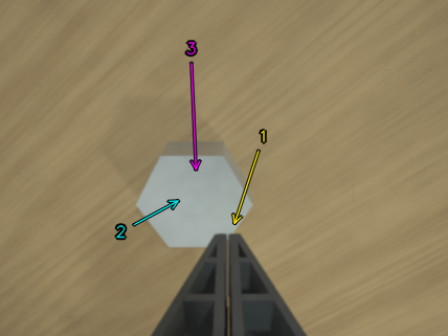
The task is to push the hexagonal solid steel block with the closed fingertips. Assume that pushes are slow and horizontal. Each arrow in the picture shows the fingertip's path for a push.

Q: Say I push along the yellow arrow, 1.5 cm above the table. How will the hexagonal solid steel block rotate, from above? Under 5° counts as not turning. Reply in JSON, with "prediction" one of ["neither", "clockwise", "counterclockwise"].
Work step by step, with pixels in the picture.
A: The push goes from (258, 150) to (234, 223).
In the picture, it goes mostly down.
The center of mass is at (196, 194).
The push's line passes right of the center of mass.
Pushing down, right of the center of mass, turns it clockwise.
Answer: {"prediction": "clockwise"}
